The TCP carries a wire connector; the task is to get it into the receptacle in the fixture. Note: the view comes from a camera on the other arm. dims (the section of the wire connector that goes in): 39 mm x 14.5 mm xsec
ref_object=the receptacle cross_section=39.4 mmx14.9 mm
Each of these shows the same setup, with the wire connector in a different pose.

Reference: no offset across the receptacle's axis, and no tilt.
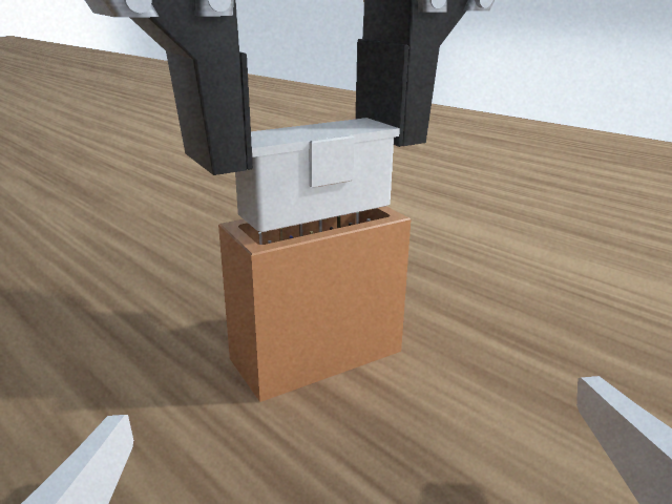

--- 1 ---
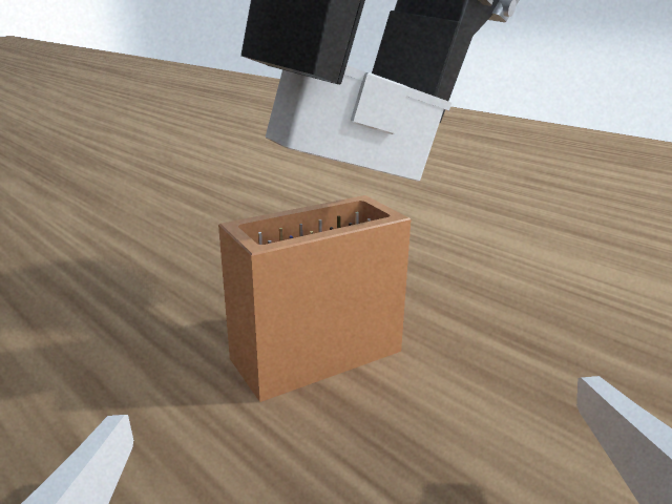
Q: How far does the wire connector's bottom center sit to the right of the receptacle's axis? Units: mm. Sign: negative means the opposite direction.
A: +7.3

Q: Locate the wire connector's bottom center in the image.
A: (344, 160)

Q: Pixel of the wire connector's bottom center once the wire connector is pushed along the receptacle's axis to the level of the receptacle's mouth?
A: (343, 225)

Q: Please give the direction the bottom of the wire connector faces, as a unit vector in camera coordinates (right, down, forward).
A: [-0.28, 0.93, 0.24]
